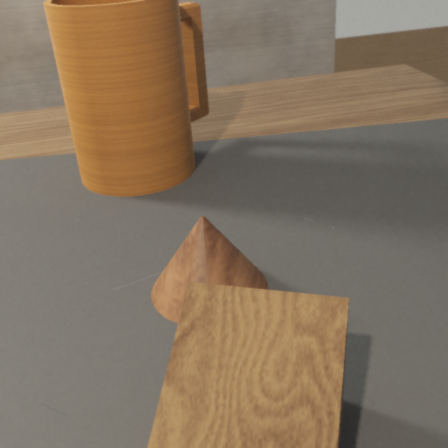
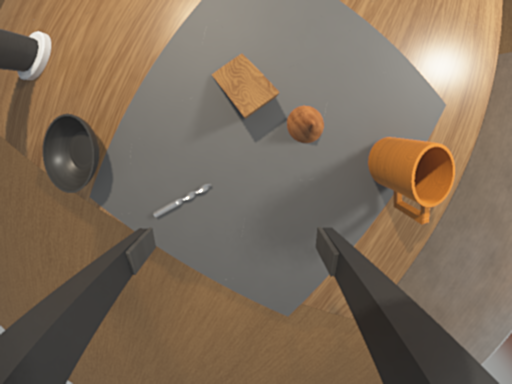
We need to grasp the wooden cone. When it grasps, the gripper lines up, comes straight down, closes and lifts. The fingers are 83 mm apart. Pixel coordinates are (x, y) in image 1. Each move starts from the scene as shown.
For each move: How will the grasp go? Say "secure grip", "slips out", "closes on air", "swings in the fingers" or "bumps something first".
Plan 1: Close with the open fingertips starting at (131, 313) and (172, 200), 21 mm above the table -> closes on air
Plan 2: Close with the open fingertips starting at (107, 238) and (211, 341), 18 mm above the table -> bumps something first
